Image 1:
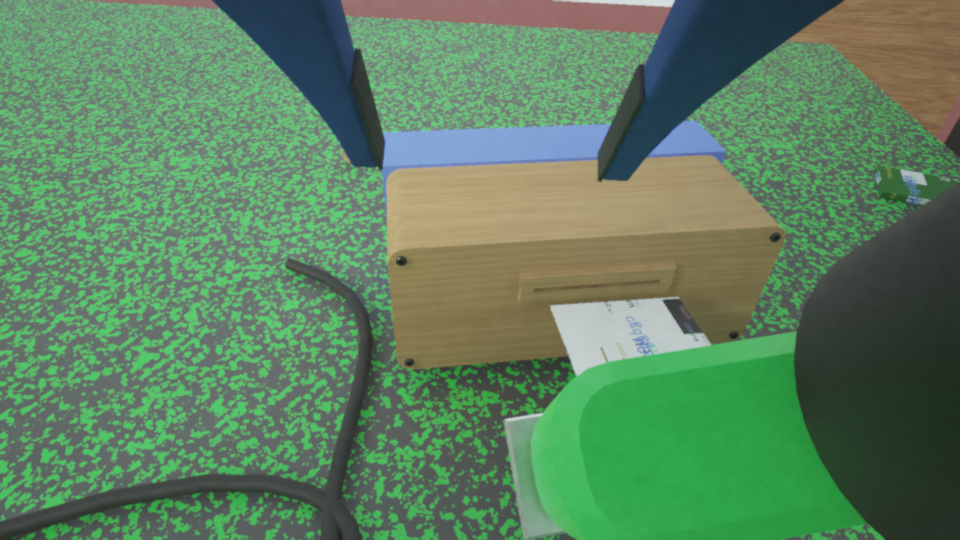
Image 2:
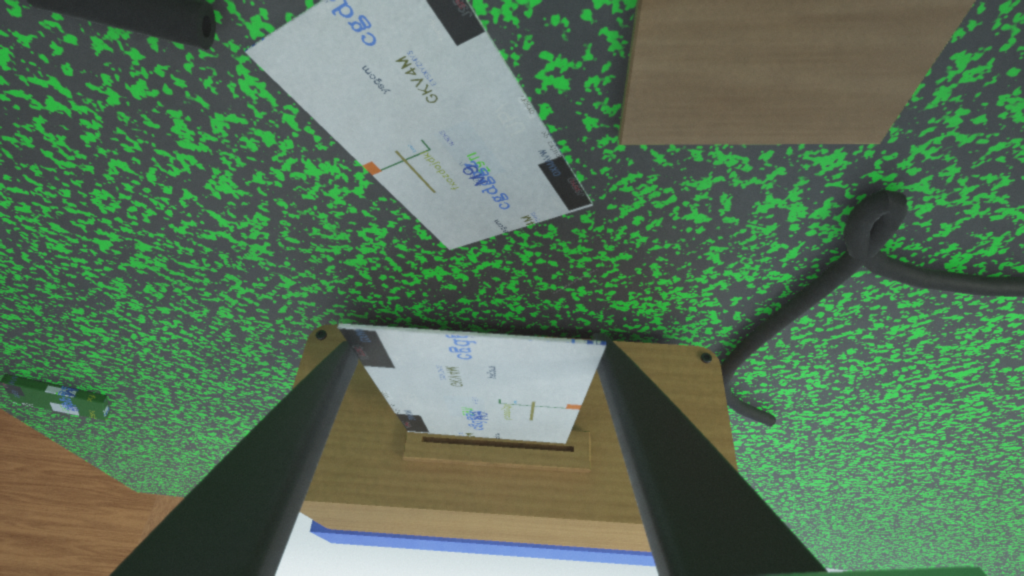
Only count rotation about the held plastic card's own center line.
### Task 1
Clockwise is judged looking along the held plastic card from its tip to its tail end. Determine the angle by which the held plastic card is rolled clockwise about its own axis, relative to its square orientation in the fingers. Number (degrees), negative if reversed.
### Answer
-6.2
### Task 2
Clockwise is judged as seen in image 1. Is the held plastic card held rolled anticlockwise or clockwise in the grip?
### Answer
clockwise
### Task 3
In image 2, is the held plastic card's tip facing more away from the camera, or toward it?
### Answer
away
